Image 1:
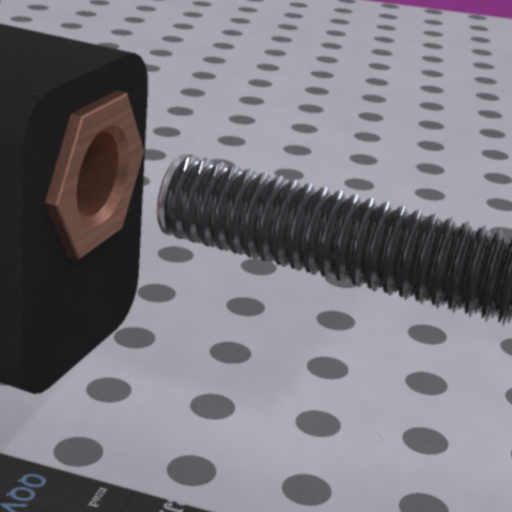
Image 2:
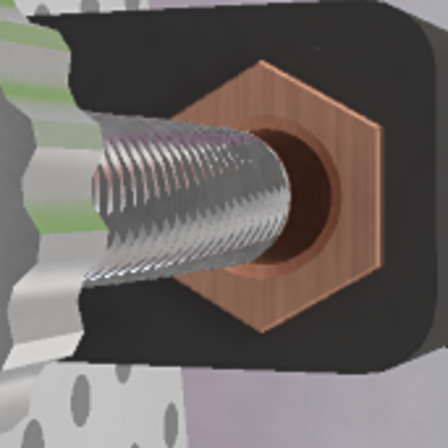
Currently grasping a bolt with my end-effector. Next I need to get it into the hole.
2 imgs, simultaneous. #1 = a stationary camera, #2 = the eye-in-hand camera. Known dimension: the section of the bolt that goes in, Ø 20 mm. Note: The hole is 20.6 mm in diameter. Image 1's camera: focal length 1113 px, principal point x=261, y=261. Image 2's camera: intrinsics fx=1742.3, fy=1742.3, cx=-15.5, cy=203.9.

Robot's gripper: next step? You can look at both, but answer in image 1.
It's lined up and straight, so slide it straight in.
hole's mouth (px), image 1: x=103, y=176
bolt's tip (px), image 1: x=174, y=193
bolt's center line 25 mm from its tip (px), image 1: x=275, y=219
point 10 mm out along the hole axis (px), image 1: x=141, y=186
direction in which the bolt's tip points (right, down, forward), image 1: [-0.92, -0.25, 0.30]
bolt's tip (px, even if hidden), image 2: x=224, y=196
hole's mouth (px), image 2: x=260, y=196
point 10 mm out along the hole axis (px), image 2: x=240, y=196
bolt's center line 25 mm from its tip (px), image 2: x=165, y=197
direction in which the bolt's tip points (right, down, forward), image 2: [0.43, -0.01, 0.90]
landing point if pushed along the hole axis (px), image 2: x=262, y=196
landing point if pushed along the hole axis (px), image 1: x=103, y=175
